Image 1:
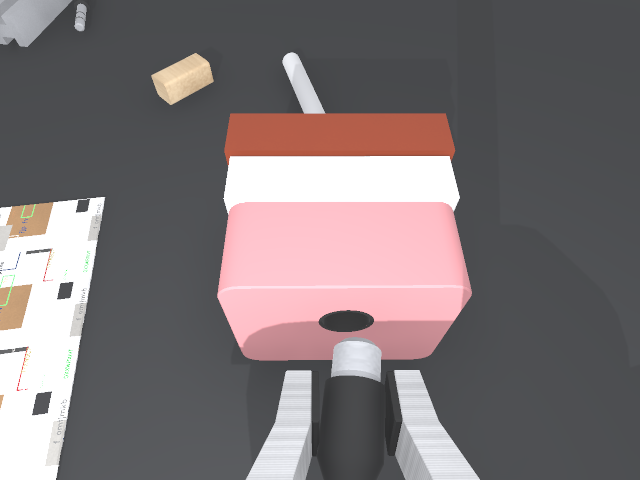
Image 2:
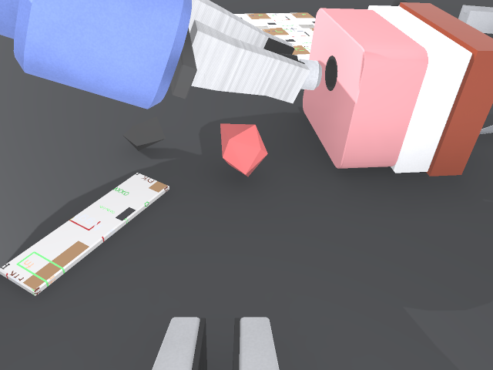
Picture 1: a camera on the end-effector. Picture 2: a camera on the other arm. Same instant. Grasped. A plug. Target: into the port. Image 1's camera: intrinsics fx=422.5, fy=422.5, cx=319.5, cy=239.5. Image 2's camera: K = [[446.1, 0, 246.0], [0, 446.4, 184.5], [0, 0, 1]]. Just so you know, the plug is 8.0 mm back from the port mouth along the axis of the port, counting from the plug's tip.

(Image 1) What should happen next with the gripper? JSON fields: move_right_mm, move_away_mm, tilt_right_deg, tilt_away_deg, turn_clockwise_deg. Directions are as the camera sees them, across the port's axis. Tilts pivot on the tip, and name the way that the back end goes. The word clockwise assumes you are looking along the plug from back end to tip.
{"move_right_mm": -3.5, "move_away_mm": -0.4, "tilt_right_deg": 7, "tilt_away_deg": 4, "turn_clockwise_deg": 0}
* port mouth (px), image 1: (346, 321)
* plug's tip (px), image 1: (357, 344)
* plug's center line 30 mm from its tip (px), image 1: (351, 441)
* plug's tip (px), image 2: (319, 76)
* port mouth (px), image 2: (331, 73)
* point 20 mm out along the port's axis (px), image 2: (296, 73)
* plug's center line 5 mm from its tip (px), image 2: (310, 75)
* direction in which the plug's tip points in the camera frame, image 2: [0.99, 0.08, 0.11]
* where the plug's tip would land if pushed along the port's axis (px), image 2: (333, 76)
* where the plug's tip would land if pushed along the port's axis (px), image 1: (356, 321)
